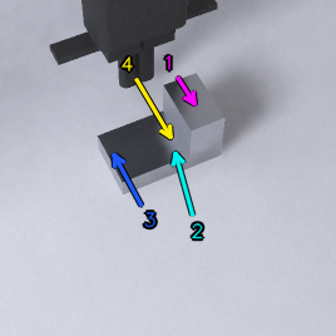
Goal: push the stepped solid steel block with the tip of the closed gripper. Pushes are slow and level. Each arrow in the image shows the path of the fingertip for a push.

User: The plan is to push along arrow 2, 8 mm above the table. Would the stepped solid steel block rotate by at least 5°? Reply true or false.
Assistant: false
